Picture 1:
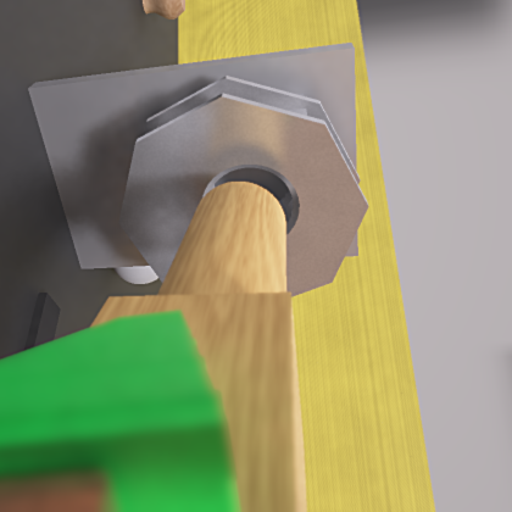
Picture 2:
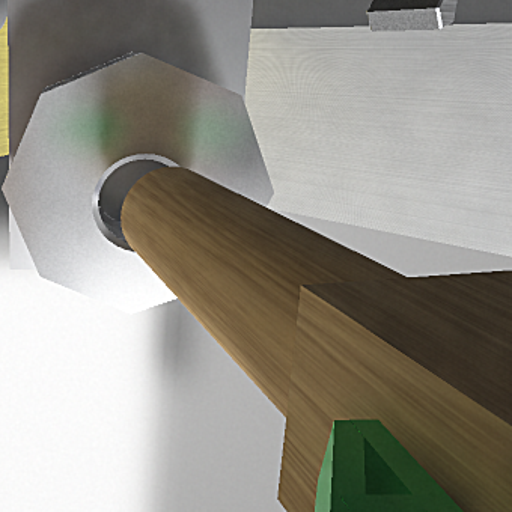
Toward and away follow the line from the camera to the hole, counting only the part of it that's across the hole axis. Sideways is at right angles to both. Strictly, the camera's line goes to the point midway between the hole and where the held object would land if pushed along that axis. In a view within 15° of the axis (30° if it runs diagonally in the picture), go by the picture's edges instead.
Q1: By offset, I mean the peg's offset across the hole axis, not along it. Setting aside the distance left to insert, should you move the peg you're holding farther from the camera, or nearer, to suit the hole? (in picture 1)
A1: Farther

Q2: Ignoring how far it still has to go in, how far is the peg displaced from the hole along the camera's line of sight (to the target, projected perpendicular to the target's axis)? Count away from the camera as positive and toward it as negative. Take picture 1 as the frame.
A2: -3 mm

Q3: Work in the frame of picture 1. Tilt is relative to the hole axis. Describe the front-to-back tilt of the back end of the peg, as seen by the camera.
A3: Leaning toward the camera

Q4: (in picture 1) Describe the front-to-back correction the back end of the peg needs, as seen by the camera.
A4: Leaning away from the camera

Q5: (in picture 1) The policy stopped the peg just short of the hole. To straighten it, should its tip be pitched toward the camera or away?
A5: Its tip should be pitched toward the camera.

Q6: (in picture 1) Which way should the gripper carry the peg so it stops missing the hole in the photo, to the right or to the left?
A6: It should carry it to the right.

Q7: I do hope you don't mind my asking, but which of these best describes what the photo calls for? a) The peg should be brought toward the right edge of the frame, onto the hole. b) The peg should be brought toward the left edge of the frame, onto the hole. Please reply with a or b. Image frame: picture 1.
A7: a

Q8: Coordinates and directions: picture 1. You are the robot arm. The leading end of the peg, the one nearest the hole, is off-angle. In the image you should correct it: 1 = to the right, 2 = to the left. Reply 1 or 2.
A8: 2

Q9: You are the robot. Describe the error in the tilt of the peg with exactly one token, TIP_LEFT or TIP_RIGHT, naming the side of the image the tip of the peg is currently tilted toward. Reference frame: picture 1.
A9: TIP_RIGHT

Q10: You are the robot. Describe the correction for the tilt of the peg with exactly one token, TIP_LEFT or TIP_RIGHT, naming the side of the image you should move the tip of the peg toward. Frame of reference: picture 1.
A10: TIP_LEFT
